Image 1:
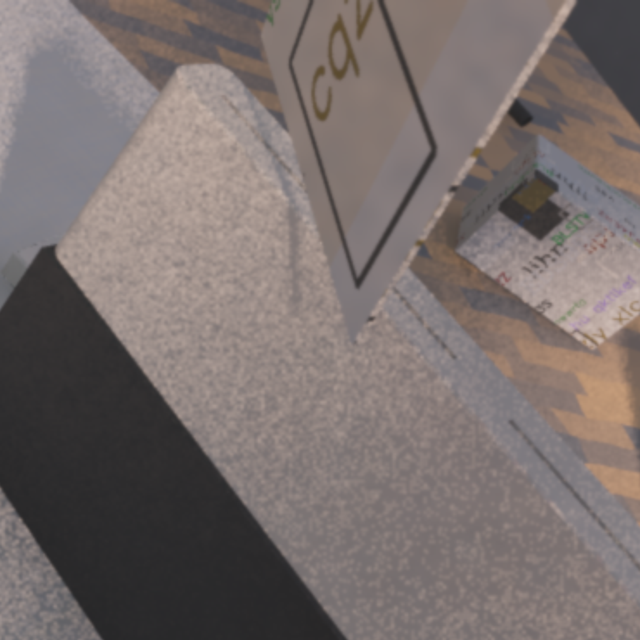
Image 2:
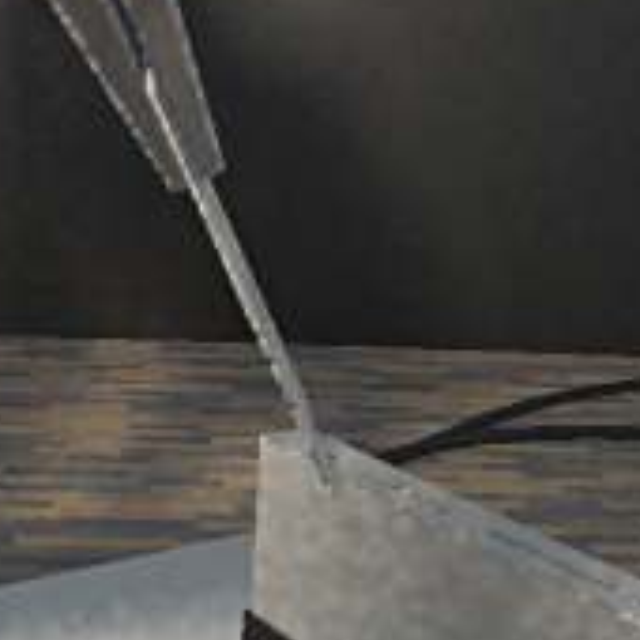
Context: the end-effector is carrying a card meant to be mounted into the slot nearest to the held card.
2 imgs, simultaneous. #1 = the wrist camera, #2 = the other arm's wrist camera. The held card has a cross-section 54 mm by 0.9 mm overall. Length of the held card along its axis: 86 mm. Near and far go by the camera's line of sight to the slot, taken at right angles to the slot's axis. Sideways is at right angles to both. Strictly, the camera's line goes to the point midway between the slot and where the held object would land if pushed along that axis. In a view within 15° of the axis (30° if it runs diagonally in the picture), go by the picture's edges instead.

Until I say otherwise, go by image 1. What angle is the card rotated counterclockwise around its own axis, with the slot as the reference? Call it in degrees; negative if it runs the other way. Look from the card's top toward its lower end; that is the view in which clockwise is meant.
-27

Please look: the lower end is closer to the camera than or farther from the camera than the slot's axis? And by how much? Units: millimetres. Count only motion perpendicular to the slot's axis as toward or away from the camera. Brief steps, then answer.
Image 1: lower end at [305, 179], slot at [332, 219]
Image 2: lower end at [318, 445], slot at [367, 473]
Let g be the gap along the axis, d the offset away from image 1's camera, and s the offset to the right in image 1
s ≈ -6.7 mm
In image 1 it looks 1.8 mm out along the axis: 0.9 g + 0.43 d + 0.01 s = 1.8
In image 2 it looks -10.3 mm across the axis (right is positive): 0.57 d + 0.82 s = -10.3
Solving: g = 6.1 mm, d = -8.4 mm
So: closer, 8.4 mm

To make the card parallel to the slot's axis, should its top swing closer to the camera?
no

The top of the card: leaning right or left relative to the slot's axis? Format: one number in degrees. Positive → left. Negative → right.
11

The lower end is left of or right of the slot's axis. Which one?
left

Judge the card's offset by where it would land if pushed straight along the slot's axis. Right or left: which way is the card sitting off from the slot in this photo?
left
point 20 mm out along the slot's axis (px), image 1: [426, 116]
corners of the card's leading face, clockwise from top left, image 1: [262, 43], [268, 43], [355, 336], [348, 337]
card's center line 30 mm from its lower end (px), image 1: [375, 16]
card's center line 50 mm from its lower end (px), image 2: [220, 227]
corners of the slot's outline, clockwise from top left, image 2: [296, 441], [301, 440], [449, 510], [443, 511]
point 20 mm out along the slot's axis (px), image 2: [374, 377]
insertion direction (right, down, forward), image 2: [-0.07, 0.96, 0.26]
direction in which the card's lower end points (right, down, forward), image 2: [0.34, 0.82, 0.47]
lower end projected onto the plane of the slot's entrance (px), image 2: [316, 474]
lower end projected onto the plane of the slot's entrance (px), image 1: [279, 209]

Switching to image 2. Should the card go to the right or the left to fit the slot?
It should go to the right.

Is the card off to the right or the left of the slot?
It's off to the left.
